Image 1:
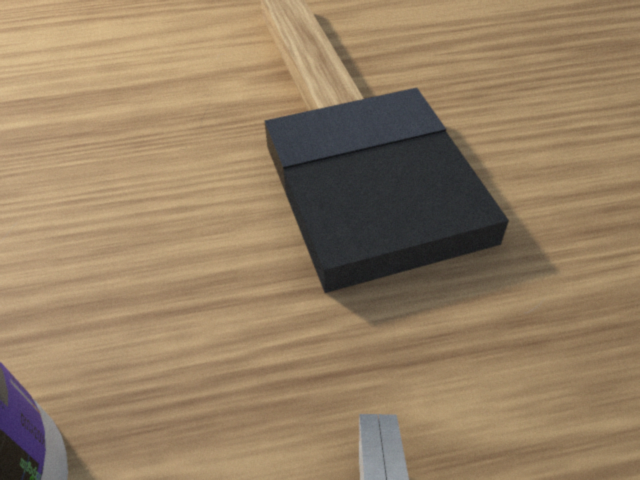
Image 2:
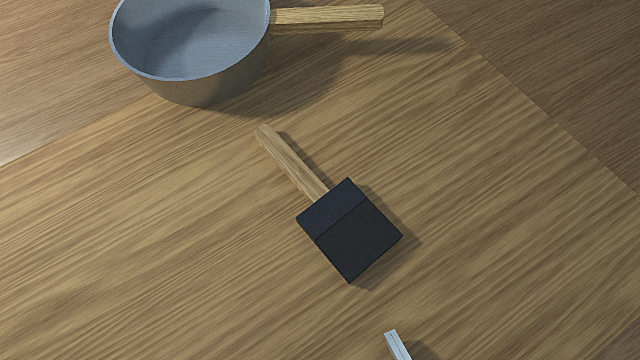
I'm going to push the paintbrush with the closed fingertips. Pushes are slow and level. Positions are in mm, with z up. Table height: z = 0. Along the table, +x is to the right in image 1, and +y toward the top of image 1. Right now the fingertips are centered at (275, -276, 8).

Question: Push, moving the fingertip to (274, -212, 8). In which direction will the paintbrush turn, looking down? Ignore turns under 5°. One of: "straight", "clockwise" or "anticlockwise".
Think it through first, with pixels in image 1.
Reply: The push goes from (377, 437) to (359, 237).
In image 1, it goes mostly up.
The center of mass is at (348, 128).
The push's line passes through the center of mass.
Pushing up, through the center of mass, slides it with almost no turn.
Answer: straight

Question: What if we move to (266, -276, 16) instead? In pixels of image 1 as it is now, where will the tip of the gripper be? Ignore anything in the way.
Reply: (339, 425)

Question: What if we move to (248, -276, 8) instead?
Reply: (265, 438)

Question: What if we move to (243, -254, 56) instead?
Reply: (226, 244)
